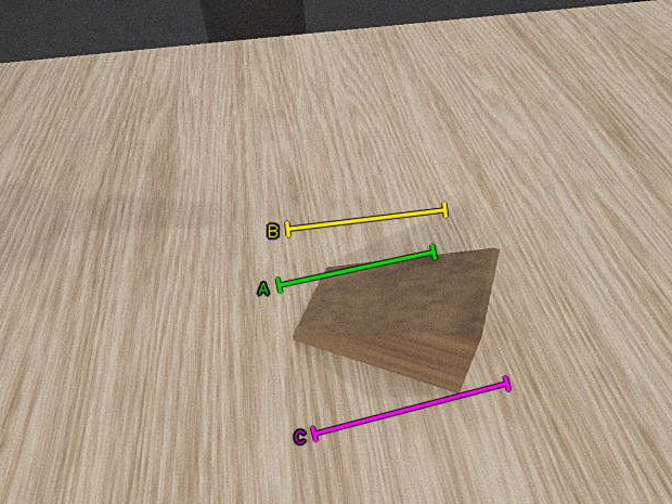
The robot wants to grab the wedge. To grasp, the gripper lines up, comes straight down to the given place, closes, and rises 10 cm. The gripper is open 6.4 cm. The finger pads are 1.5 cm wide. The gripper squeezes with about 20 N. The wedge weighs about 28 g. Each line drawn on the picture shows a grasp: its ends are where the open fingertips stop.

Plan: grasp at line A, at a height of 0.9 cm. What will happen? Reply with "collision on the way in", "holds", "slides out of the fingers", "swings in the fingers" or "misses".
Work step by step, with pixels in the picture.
Open fingertips: [279, 285] and [433, 251]
Way in: clear.
The fingers overlap it by 1.0 cm from their tips.
They meet a corner or a slope.
That's too steep for friction to hold.
Answer: slides out of the fingers
